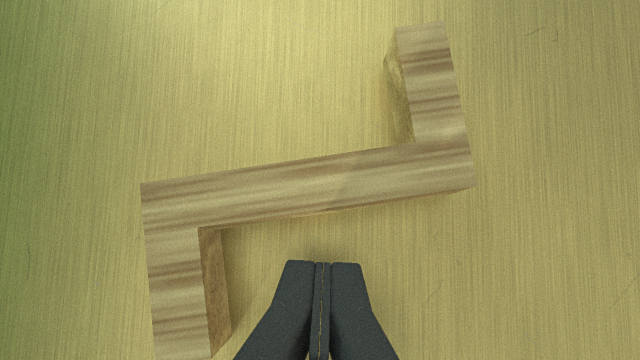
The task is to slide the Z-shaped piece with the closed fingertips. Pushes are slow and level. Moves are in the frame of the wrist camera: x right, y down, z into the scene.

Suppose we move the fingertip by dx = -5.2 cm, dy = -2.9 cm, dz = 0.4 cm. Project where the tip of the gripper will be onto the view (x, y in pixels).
(166, 193)

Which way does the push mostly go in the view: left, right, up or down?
left

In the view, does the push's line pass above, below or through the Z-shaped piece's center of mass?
Below it

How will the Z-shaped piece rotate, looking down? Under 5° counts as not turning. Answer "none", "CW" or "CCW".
CW
